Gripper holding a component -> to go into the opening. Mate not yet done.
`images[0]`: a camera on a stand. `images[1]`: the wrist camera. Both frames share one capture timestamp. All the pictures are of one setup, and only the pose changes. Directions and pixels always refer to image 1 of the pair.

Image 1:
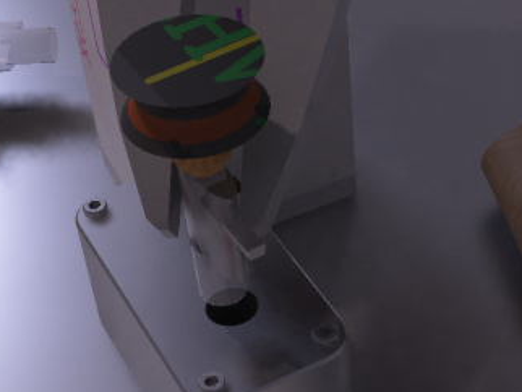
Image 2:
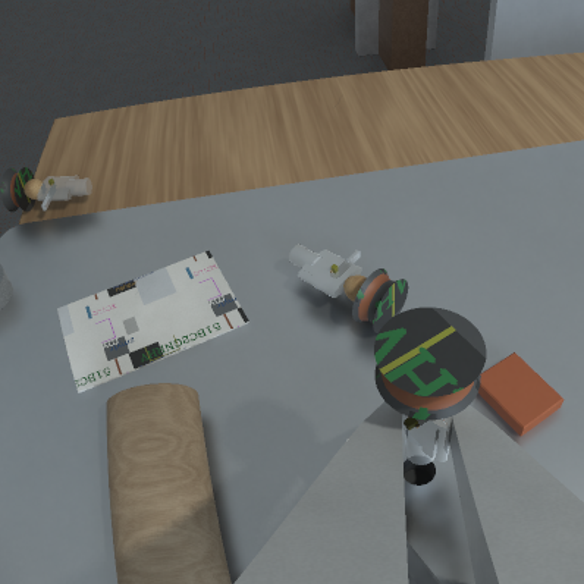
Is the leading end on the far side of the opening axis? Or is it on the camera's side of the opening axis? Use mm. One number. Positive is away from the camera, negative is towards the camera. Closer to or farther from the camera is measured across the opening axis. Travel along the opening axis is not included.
-3

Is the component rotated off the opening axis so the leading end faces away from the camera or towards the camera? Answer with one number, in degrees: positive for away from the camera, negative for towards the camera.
0

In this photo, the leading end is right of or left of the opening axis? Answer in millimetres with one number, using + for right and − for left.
-1

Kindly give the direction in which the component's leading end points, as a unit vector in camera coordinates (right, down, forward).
[0.08, 0.69, 0.72]

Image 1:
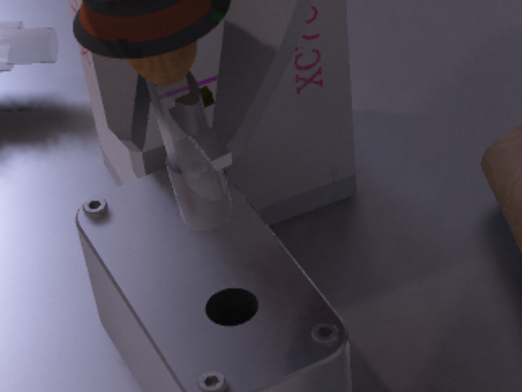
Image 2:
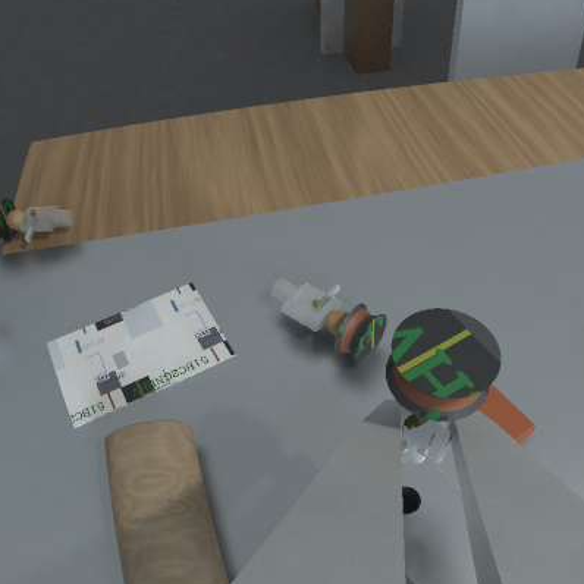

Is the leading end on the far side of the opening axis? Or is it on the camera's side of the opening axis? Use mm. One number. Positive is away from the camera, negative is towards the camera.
-5

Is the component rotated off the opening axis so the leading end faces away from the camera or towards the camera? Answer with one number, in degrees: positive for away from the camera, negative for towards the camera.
-2

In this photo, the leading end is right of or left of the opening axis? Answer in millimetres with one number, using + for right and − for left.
-2

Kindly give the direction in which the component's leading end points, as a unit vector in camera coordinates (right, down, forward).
[0.17, 0.70, 0.70]

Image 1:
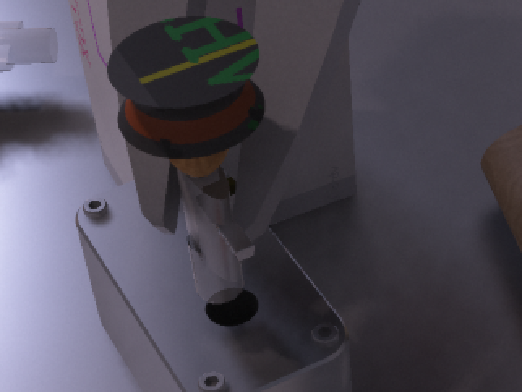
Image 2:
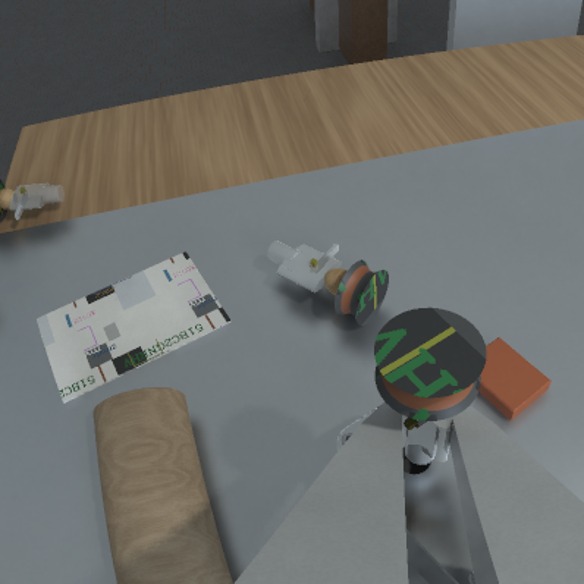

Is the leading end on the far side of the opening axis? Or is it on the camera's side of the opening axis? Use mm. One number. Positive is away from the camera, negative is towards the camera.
1

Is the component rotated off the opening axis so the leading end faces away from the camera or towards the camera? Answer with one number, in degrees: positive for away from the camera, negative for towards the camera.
0

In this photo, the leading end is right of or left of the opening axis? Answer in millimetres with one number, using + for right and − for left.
-2

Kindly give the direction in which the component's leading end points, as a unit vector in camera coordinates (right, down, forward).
[0.08, 0.69, 0.72]

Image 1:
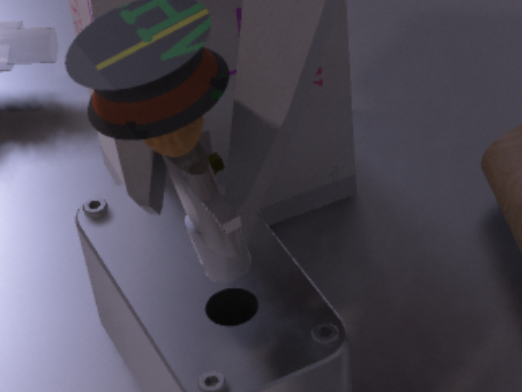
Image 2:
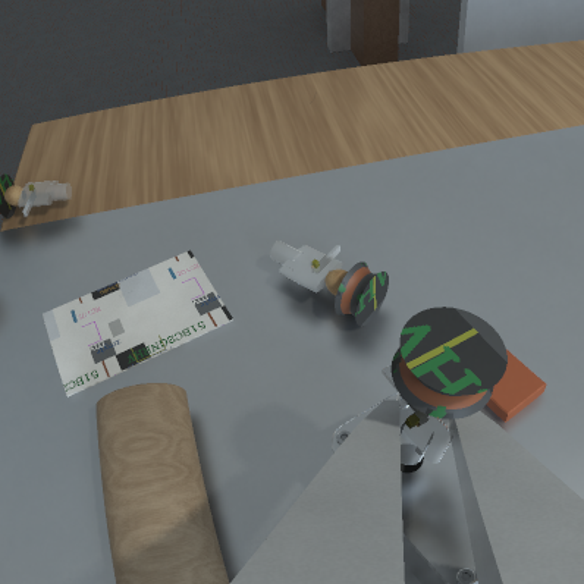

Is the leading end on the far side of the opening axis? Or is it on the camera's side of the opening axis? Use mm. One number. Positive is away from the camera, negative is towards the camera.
2

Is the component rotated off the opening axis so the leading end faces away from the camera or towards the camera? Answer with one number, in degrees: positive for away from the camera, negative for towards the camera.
-2

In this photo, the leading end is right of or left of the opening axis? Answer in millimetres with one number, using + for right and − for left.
1

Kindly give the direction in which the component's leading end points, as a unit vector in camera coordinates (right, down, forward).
[0.25, 0.68, 0.69]

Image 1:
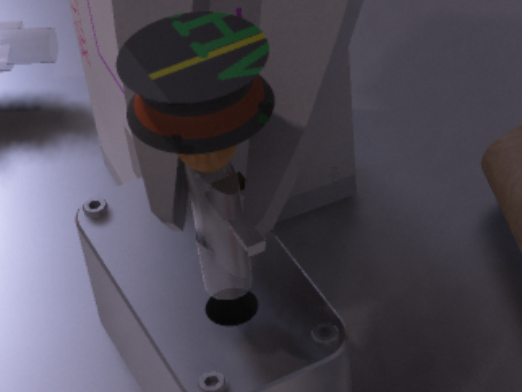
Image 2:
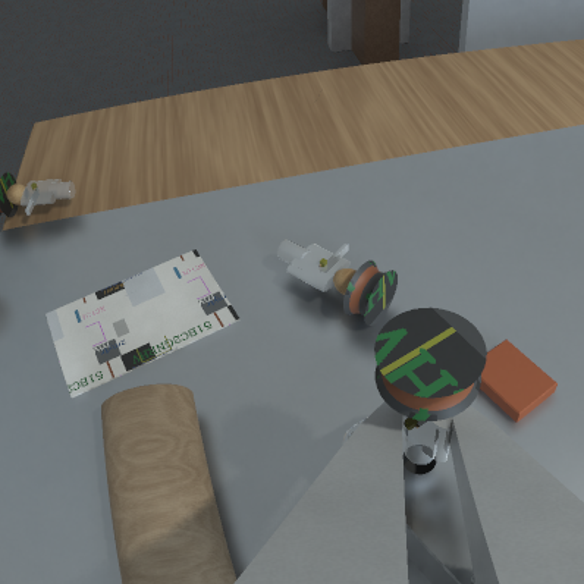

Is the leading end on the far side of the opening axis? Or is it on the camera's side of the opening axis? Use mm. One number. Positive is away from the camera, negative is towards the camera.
0

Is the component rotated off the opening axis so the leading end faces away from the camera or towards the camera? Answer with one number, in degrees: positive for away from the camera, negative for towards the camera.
0

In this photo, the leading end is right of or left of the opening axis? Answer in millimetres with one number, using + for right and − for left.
0

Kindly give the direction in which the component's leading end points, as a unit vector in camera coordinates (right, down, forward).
[0.08, 0.69, 0.72]

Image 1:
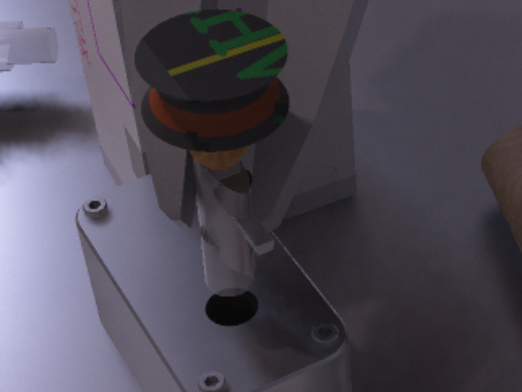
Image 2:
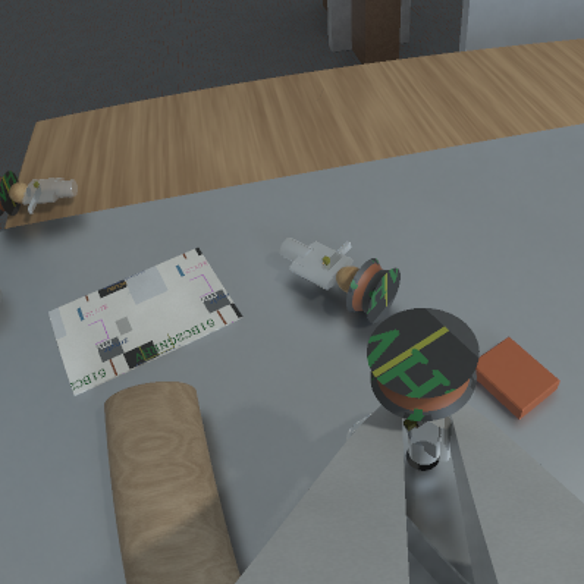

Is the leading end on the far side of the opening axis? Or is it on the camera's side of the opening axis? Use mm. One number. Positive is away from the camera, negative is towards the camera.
1

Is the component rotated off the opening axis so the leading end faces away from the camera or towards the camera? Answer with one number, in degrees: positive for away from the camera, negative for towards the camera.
1

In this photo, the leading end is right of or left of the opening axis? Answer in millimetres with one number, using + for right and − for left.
0

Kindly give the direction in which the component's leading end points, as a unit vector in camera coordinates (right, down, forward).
[0.03, 0.69, 0.72]
